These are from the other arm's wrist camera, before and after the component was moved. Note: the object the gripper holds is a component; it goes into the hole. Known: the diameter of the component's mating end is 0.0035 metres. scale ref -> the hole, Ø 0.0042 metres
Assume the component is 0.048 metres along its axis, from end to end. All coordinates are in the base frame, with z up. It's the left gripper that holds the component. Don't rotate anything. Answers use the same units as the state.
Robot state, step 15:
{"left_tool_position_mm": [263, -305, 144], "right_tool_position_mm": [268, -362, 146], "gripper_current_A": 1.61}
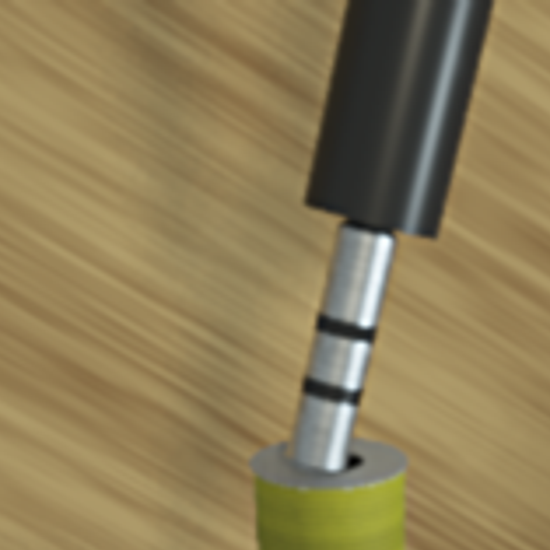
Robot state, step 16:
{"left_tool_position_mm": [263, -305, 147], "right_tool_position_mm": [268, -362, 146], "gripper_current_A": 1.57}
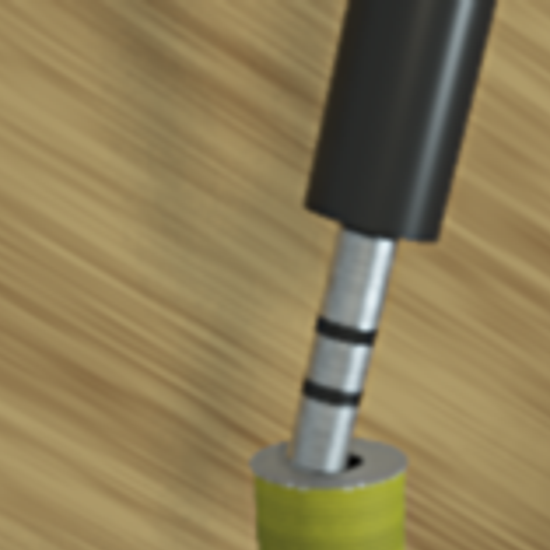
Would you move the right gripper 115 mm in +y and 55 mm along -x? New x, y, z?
[213, -247, 146]
